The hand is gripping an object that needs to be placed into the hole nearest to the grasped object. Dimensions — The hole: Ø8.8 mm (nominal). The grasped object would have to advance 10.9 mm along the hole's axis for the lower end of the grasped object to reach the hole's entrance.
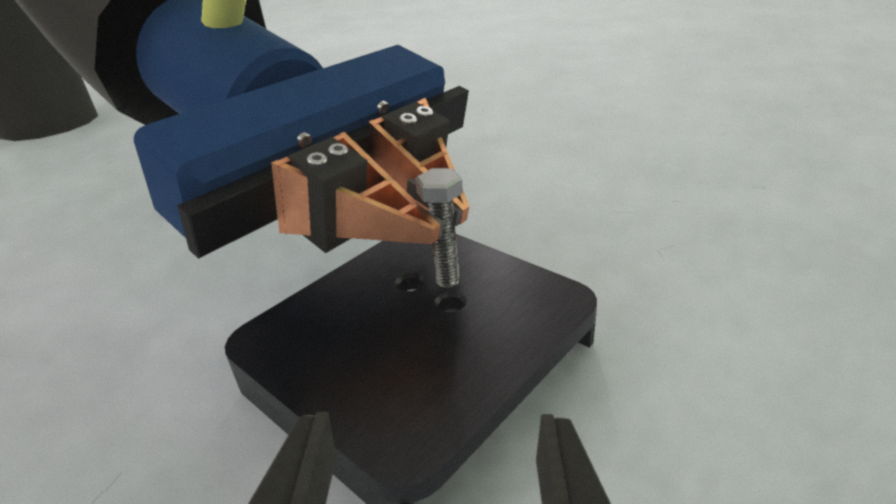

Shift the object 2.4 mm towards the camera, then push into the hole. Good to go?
Not yet. That move goes the wrong way. Move the object 2.4 mm away from the camera. Then push it straight in.
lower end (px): (447, 281)
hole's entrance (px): (450, 301)
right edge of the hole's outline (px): (463, 300)
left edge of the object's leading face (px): (436, 282)
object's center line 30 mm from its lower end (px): (440, 202)
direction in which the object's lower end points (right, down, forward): [0.07, 0.83, 0.55]
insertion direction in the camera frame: [0.07, 0.83, 0.55]
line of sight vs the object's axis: 53.8°
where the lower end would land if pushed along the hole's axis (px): (450, 306)
